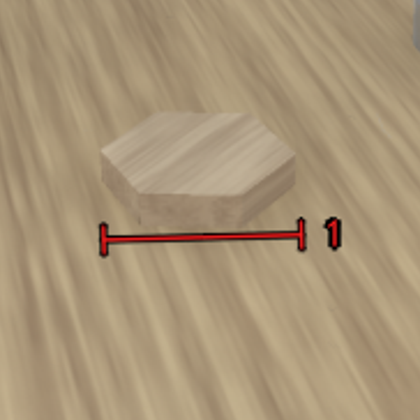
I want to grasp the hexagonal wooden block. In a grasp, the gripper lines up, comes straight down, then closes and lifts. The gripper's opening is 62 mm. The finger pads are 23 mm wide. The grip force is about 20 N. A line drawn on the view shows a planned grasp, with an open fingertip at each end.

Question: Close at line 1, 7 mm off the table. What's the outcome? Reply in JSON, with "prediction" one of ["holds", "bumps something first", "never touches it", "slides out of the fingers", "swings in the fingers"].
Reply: {"prediction": "never touches it"}
